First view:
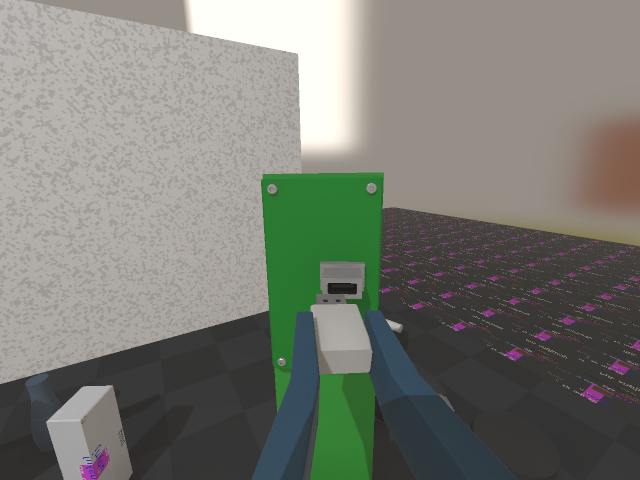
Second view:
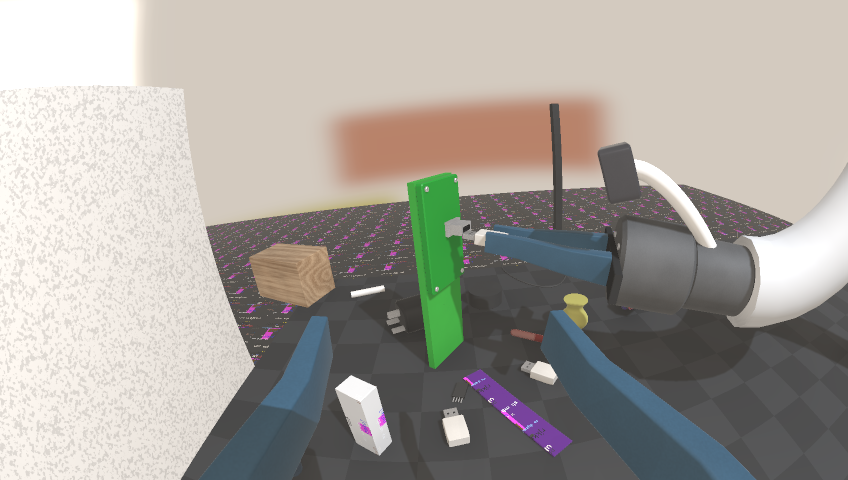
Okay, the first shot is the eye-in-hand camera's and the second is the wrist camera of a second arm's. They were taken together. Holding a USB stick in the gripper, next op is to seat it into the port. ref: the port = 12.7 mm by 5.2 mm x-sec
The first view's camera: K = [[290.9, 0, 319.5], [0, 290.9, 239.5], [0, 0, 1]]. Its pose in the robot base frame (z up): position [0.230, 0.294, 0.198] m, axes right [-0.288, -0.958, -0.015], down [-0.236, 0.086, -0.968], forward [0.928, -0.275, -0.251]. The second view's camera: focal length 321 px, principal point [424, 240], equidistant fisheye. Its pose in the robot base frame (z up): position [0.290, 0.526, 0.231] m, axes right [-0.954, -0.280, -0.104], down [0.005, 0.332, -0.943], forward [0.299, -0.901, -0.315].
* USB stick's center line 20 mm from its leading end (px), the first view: [336, 326]
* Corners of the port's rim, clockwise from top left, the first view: [327, 282], [357, 283], [356, 294], [327, 293]
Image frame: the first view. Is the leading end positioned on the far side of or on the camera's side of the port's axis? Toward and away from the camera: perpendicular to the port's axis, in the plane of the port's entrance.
Far side
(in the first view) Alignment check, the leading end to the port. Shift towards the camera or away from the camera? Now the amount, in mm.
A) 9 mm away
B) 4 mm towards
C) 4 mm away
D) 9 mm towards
B
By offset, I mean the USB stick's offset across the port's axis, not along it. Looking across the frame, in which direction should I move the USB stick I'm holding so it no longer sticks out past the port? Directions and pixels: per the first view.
To the right.
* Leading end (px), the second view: [464, 234]
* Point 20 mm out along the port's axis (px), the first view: [342, 311]
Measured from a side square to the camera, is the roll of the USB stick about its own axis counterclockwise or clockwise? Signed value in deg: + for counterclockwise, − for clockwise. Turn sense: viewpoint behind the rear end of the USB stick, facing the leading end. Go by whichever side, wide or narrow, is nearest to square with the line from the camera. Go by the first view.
-14
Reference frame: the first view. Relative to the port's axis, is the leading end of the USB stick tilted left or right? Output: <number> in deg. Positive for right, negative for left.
-9
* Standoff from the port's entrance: 1 mm
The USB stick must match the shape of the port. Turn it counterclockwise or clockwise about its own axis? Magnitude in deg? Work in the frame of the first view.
3° counterclockwise
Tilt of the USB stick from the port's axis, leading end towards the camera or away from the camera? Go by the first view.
Towards
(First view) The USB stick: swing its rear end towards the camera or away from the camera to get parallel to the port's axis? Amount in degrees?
5° towards
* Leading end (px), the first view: [329, 298]
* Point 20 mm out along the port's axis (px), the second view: [486, 230]
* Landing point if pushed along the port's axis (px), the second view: [463, 234]
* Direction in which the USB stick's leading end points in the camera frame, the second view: [-0.88, -0.16, 0.44]
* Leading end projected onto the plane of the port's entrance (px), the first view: [329, 296]
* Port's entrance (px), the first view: [342, 288]
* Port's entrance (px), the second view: [466, 228]
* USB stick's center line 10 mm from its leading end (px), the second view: [475, 236]
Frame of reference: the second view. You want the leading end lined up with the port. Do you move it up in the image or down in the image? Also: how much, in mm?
6 mm up
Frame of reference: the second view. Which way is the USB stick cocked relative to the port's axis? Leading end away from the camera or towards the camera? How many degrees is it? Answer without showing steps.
11° towards
